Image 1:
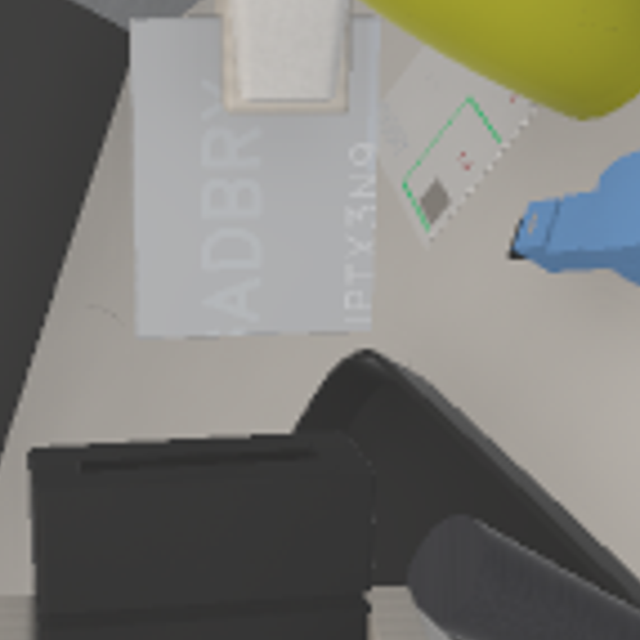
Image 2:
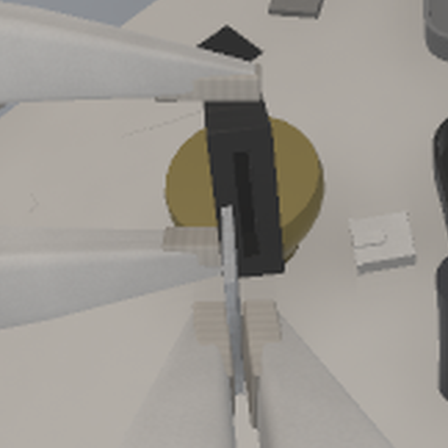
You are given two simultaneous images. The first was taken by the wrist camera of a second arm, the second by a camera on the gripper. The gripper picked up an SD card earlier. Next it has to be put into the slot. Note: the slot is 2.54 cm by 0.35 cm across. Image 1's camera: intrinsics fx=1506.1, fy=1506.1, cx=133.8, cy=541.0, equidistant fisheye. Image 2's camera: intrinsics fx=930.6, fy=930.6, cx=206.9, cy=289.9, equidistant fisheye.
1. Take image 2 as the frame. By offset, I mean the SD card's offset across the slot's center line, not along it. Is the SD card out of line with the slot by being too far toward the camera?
No
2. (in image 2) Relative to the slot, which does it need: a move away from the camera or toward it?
toward
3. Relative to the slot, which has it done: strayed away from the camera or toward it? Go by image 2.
away
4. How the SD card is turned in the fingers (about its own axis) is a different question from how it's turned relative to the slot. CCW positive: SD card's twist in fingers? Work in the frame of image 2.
+5°
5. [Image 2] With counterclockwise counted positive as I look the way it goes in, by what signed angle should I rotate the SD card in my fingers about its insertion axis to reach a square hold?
-5°
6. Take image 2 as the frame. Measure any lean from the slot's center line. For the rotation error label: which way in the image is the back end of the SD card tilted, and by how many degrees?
Left, 2°
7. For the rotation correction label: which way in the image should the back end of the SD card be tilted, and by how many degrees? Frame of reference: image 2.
Right, 2°
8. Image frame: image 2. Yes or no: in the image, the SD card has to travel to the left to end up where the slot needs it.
No
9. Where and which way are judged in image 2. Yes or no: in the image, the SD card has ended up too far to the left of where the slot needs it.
Yes
